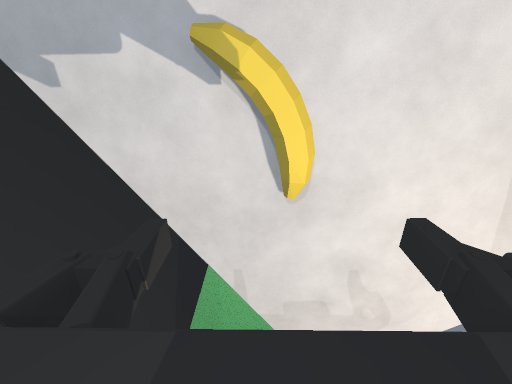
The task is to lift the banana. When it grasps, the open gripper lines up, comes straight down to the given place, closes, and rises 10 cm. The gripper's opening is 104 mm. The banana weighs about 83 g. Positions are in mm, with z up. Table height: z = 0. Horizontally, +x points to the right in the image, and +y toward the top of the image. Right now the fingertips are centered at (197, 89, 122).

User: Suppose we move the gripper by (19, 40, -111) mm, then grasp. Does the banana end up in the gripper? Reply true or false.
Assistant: true

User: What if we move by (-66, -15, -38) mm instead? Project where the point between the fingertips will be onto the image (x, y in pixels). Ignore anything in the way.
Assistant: (172, 217)

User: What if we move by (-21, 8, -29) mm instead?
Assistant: (242, 189)

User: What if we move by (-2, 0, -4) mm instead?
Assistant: (279, 228)

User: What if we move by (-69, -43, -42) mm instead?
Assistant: (175, 249)

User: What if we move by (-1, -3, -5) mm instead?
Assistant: (280, 230)

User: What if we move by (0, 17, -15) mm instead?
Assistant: (283, 184)

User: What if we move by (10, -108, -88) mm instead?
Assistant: (281, 274)

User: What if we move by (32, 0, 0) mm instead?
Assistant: (356, 233)
